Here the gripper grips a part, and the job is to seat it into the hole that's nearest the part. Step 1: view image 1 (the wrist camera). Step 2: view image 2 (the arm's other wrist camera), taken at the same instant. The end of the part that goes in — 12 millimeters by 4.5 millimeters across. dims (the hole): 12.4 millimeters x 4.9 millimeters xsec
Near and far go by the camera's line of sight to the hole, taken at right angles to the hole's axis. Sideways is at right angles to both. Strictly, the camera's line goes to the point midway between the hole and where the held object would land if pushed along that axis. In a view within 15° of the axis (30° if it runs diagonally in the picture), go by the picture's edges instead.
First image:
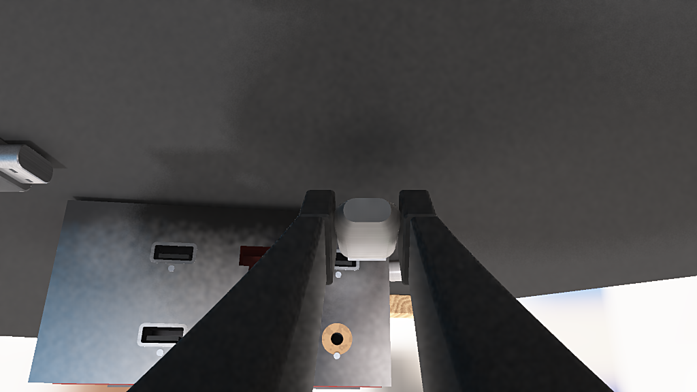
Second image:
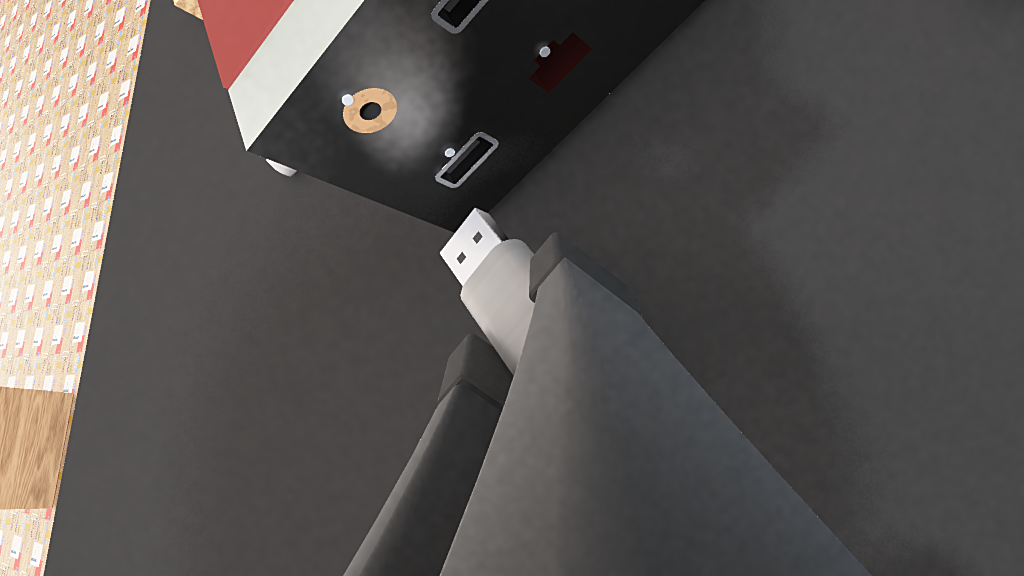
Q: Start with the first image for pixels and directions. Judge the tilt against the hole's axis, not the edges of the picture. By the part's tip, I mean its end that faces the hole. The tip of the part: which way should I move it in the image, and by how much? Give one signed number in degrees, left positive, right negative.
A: 8°
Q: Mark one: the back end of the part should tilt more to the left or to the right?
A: right
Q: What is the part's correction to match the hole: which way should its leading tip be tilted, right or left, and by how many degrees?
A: Left, 8 degrees
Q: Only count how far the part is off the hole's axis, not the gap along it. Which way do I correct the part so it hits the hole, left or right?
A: left
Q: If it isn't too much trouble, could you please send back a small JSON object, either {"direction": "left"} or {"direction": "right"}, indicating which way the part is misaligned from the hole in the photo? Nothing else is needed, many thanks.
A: {"direction": "right"}
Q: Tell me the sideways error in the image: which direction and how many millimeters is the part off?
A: Right, 7 mm
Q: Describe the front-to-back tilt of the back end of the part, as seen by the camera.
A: Leaning toward the camera
